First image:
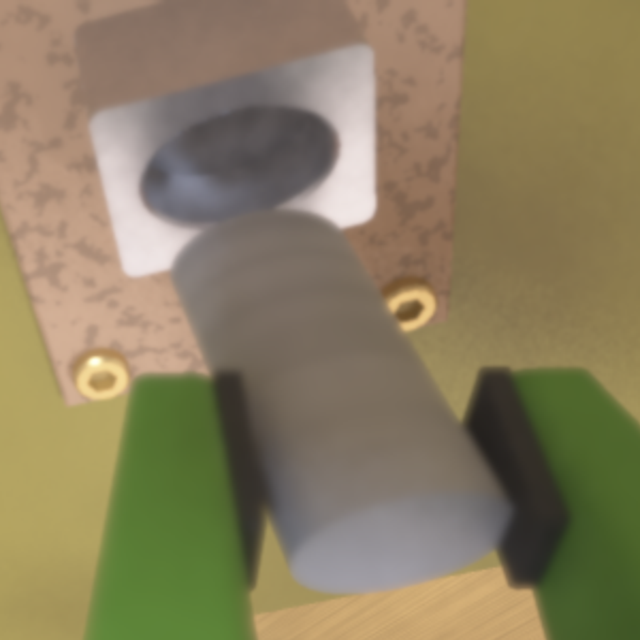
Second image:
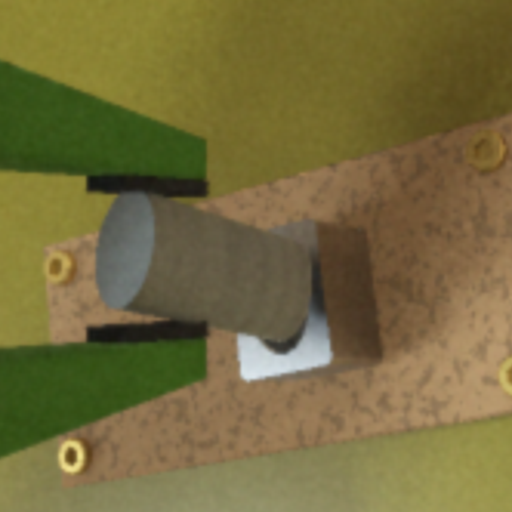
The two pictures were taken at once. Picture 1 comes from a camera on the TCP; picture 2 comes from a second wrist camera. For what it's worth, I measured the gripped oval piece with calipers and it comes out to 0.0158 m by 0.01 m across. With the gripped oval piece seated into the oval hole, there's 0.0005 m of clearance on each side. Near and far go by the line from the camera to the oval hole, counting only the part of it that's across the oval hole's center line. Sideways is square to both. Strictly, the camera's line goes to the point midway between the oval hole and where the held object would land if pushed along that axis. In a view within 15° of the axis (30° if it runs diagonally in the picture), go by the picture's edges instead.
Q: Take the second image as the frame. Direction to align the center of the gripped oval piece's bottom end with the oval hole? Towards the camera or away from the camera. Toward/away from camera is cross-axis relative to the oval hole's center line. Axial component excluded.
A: Away

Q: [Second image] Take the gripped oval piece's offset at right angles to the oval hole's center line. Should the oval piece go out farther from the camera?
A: Yes

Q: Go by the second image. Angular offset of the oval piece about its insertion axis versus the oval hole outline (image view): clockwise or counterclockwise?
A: clockwise

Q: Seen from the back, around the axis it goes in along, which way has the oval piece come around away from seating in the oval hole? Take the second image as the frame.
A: Clockwise

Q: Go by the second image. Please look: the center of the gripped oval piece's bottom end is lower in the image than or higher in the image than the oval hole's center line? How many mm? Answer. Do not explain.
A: Higher, 1.6 mm

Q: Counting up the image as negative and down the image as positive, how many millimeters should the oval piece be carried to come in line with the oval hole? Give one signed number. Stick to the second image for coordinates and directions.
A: +1.6 mm

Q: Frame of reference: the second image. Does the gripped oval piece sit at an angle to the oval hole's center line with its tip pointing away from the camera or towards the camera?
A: Towards

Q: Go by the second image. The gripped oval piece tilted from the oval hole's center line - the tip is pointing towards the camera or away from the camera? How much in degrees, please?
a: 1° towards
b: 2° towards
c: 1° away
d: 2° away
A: b

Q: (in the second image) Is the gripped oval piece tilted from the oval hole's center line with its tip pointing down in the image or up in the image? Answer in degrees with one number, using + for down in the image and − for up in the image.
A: +5

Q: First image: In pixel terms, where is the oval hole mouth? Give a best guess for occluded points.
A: (239, 170)

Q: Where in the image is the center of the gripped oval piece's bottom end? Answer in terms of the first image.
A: (258, 259)

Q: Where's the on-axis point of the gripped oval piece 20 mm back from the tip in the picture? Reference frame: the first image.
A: (337, 415)

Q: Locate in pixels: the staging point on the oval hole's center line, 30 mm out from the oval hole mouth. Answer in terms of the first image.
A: (320, 417)

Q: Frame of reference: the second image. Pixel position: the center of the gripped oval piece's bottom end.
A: (285, 290)

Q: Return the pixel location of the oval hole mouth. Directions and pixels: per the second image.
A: (277, 299)

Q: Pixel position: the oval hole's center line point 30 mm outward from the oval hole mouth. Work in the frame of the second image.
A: (142, 286)

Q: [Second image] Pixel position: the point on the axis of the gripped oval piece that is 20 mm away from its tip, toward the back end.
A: (194, 266)

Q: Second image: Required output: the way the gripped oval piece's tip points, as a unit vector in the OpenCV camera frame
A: [0.46, 0.19, 0.87]

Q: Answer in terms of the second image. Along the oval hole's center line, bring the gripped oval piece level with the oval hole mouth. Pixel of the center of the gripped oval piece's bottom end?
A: (306, 292)

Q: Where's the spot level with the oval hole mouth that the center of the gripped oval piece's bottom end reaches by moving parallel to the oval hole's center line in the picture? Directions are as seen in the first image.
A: (246, 222)

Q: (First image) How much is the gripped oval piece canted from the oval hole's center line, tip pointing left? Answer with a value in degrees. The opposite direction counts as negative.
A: +6

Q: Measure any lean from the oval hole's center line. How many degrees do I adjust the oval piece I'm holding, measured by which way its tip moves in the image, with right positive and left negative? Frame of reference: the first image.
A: 6°
